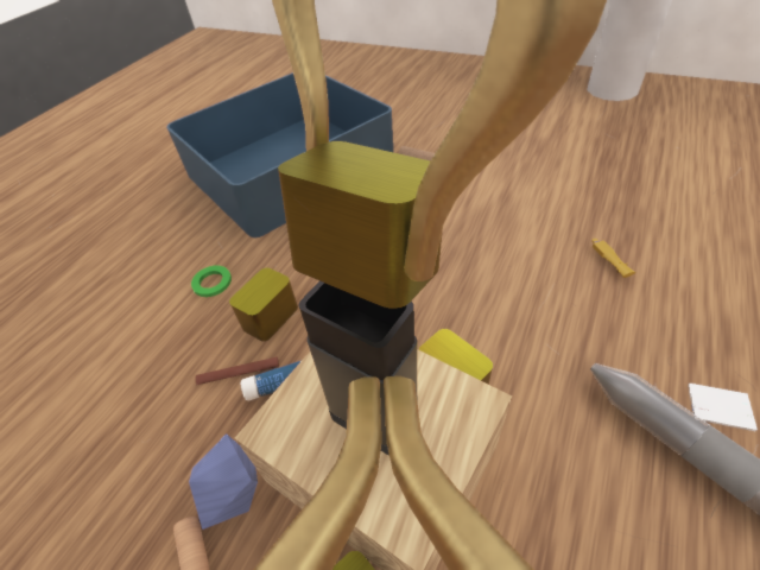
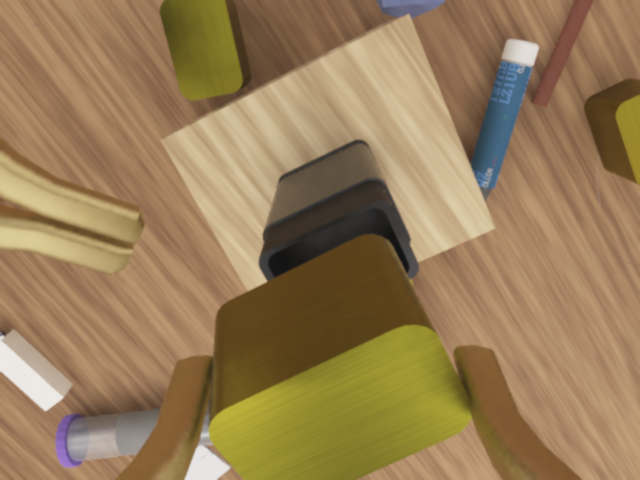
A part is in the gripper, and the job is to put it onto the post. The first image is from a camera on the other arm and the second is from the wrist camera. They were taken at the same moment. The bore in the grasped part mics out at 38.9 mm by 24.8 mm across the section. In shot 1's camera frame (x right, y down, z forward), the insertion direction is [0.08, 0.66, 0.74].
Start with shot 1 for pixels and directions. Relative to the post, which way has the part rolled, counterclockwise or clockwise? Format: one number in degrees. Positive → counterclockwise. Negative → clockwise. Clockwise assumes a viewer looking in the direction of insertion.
1

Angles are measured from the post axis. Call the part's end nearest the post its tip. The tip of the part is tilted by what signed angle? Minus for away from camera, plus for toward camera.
+10°

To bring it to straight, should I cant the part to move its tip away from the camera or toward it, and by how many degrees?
Tip away from the camera, 10°

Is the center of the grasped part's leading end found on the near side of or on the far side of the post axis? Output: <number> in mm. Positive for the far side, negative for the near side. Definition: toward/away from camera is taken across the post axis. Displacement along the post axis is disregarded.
-2.9

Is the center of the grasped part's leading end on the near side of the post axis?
Yes

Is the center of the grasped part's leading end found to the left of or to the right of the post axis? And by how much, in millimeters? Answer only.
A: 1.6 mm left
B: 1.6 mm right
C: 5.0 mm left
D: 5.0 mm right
D

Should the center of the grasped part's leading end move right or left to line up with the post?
Left

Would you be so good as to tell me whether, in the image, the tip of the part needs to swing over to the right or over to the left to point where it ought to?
It needs to swing 5° over to the right.

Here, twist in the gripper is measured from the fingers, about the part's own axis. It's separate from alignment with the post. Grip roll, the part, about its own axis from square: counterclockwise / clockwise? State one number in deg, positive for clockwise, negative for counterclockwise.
-24
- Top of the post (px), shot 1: x=355, y=305
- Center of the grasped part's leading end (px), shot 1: x=364, y=266
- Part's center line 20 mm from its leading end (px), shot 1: x=363, y=208
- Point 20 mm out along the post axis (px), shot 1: x=348, y=265
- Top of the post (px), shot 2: x=338, y=265
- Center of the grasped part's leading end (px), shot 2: x=320, y=315
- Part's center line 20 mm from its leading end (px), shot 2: x=334, y=376
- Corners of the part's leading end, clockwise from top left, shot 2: x=205, y=311, x=381, y=224, x=428, y=319, x=267, y=395
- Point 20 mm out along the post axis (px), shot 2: x=341, y=298
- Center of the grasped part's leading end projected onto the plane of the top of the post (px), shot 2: x=320, y=277
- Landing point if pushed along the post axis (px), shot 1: x=370, y=309

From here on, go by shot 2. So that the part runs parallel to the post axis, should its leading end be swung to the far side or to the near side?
Far side
